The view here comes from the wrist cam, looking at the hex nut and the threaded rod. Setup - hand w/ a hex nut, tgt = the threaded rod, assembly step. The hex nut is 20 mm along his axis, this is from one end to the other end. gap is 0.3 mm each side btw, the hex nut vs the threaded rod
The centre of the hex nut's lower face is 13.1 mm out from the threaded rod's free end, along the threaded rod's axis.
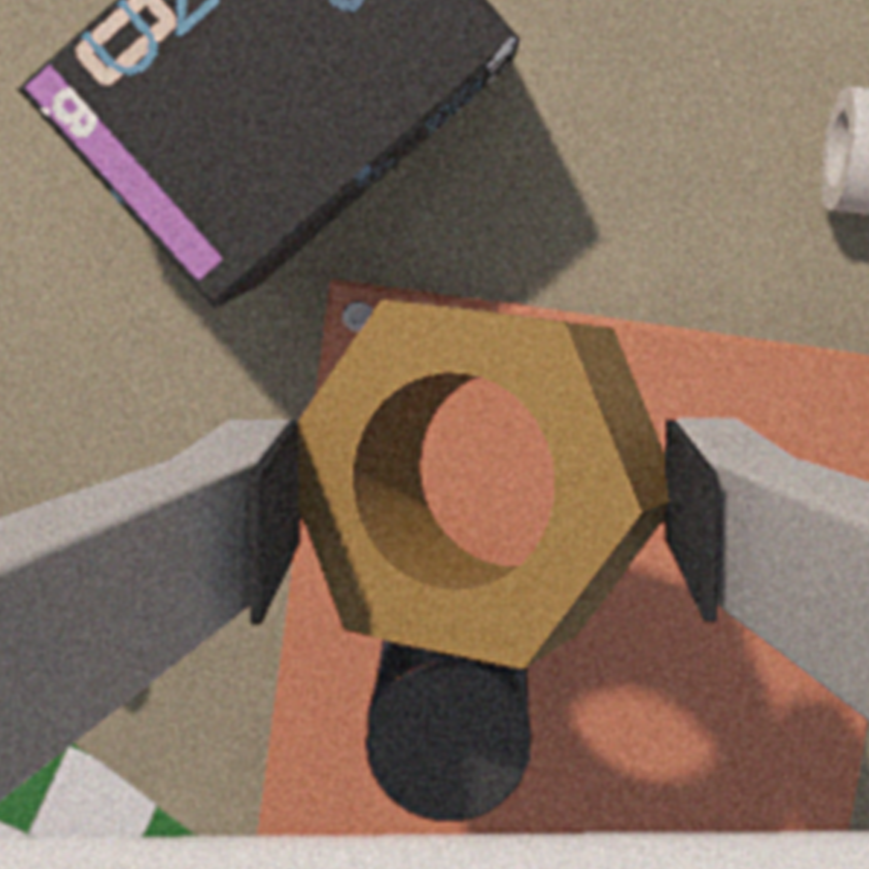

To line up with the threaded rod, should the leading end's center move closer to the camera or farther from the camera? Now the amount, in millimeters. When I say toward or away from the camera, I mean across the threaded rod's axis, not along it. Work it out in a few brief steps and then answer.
Leading end at (511, 468), threaded rod at (447, 745)
Gap along the axis ≈ 13.1 mm
Pushed straight on, it lands at (509, 449)
Its miss has a component of 296.7 px closer to the camera
Scale that way ≈ 7.14 px/mm
Offset = 296.7 / 7.14 = 41.6 mm
Final answer: farther, 41.6 mm
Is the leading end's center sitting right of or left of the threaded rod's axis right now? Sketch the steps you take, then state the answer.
Leading end at (511, 468), threaded rod at (447, 745)
Gap along the axis ≈ 13.1 mm
Pushed straight on, it lands at (509, 449)
Its miss has a component of 58.9 px right
Scale that way ≈ 7.34 px/mm
Offset = 58.9 / 7.34 = 8.0 mm
Final answer: right
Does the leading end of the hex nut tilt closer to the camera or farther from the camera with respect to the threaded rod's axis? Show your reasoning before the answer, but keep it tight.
Leading end at (511, 468)
20 mm back along its center line: (452, 480)
If it were straight, that would be at (514, 504)
The difference has a component of 20.4 px closer to the camera
At about 8.72 px/mm, that's 20.4 / 8.72 = 2.3 mm
Its rear end leans asin(2.3 / 20) = 7° that way, so its leading end points farther from the camera
Final answer: farther
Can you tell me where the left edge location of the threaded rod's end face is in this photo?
(369, 745)
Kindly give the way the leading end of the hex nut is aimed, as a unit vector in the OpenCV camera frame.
[0.34, 0.01, 0.94]
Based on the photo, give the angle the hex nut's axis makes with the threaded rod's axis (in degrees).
22°
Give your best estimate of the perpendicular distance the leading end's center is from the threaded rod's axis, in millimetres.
42.3 mm
